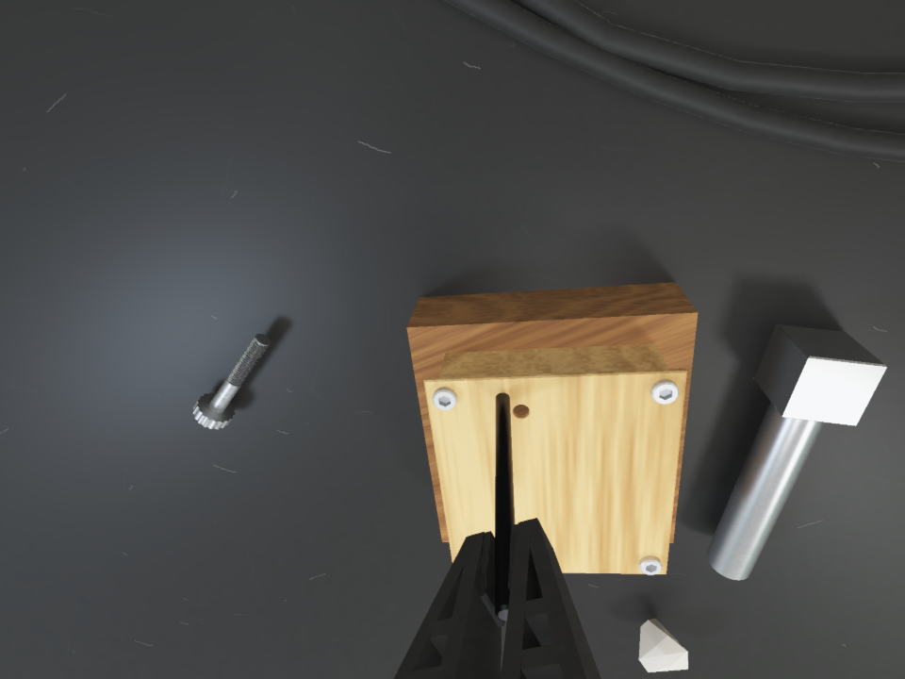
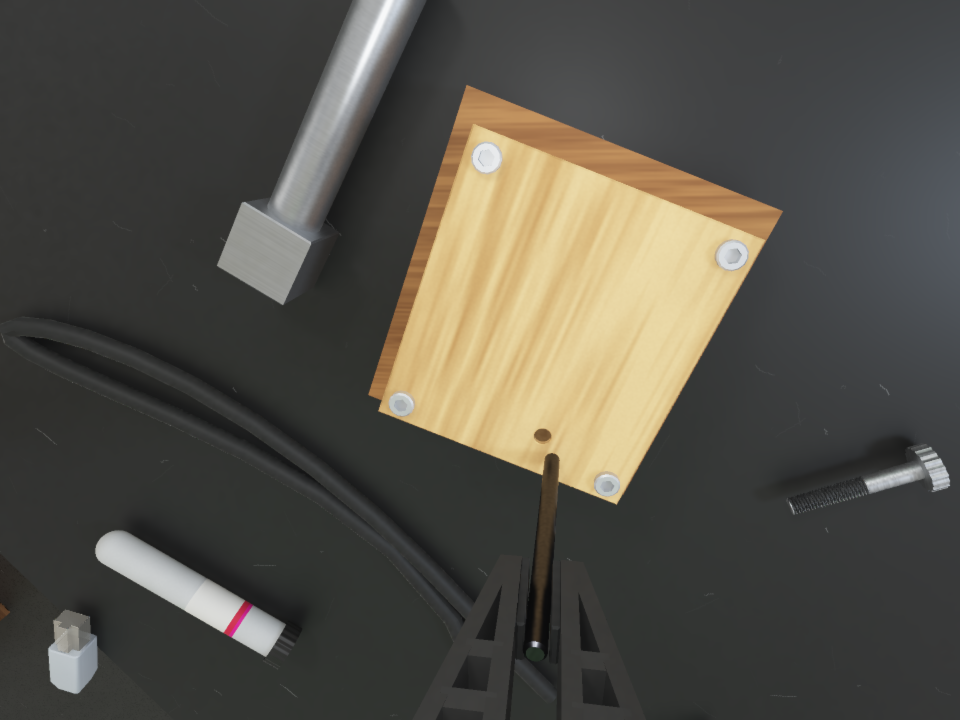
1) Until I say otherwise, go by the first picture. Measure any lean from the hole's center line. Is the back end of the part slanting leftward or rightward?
It slants rightward.
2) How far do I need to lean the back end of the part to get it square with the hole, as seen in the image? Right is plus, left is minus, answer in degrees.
-2°
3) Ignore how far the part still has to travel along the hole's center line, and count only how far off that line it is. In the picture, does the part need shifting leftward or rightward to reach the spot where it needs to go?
It needs shifting rightward.
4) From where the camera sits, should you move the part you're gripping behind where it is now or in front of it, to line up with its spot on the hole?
Behind
